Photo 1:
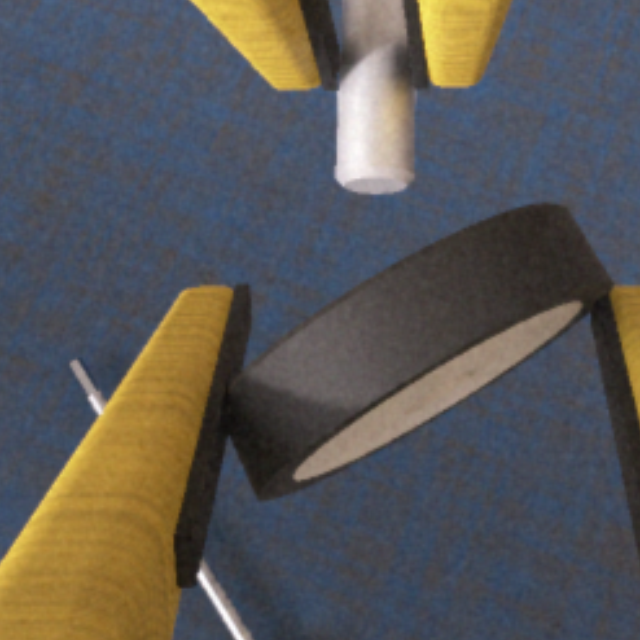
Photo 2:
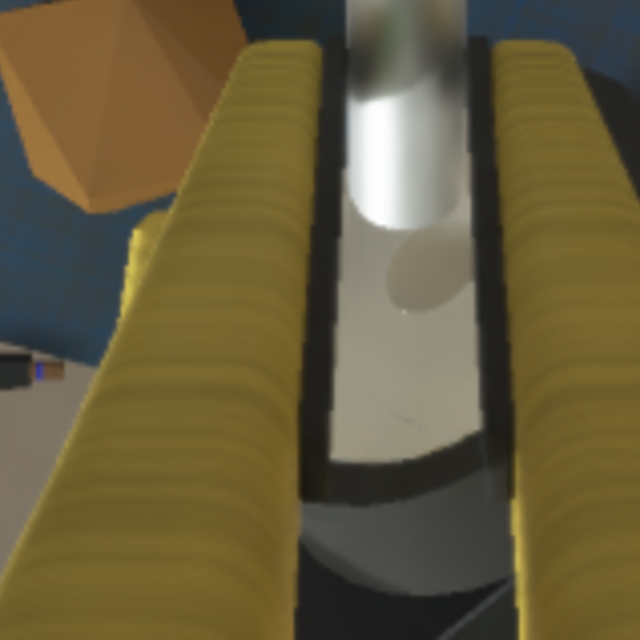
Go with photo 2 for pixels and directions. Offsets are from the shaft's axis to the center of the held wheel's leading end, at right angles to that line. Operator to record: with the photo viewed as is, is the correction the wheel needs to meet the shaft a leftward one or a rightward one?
Leftward

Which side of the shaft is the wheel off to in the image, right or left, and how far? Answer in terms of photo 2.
Right, 2 mm

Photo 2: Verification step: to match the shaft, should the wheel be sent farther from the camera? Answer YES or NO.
NO

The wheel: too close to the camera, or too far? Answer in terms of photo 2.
Too far

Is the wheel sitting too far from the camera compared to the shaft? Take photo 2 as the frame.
Yes

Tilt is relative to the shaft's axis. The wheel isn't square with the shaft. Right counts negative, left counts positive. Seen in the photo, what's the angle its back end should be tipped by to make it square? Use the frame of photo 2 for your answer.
29°
